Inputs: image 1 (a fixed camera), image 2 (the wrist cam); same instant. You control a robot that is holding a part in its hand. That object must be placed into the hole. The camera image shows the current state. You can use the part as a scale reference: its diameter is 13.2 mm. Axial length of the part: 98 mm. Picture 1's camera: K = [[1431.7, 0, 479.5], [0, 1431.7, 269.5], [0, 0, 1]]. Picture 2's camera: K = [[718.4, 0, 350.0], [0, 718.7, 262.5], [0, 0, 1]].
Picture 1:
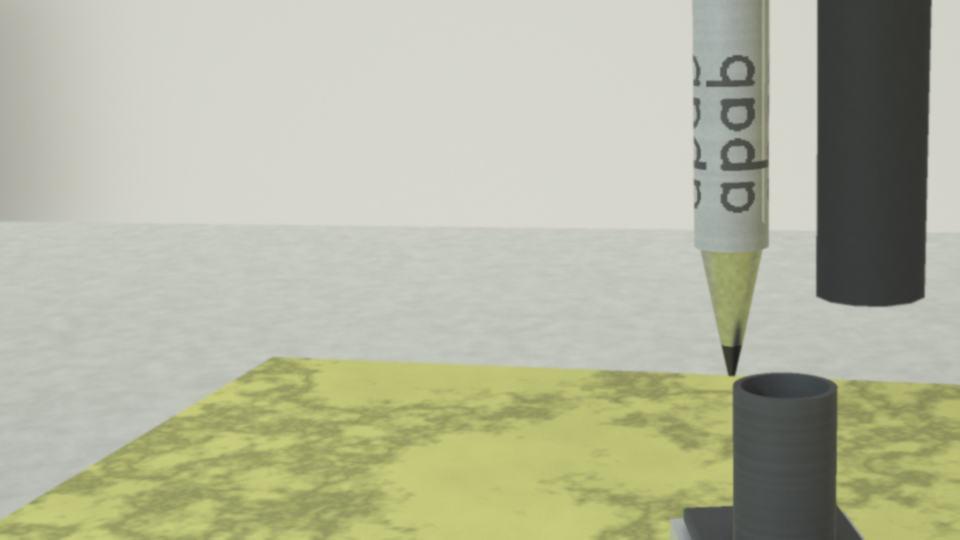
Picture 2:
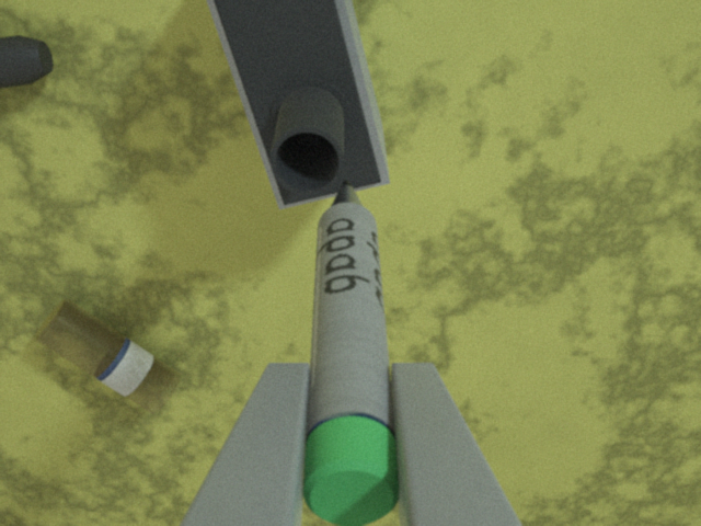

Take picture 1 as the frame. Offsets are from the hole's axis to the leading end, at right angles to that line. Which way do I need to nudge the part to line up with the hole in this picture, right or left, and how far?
Right, 9.4 mm
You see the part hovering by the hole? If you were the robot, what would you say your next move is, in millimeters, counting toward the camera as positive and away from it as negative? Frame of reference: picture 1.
+5.8 mm
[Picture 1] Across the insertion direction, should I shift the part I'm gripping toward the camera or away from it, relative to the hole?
I should shift it toward the camera.
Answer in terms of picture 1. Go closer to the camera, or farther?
Closer.
